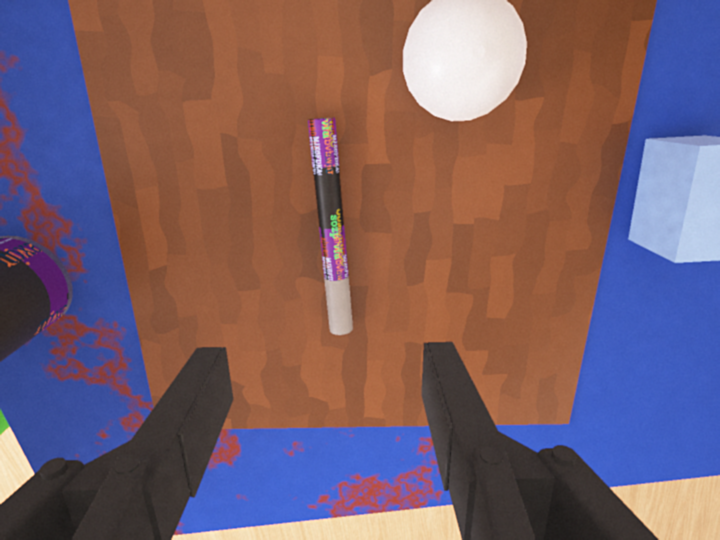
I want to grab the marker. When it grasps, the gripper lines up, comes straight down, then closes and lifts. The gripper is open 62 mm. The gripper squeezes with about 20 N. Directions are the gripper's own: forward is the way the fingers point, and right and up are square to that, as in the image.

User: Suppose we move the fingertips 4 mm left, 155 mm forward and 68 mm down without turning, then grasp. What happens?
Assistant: It's held firmly, and lifts cleanly.

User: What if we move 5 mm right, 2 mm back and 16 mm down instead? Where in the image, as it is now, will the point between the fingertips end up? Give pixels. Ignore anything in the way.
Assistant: (343, 416)

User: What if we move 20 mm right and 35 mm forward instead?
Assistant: (382, 319)

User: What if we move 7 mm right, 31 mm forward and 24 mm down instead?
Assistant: (350, 377)

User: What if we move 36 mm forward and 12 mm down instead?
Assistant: (331, 345)
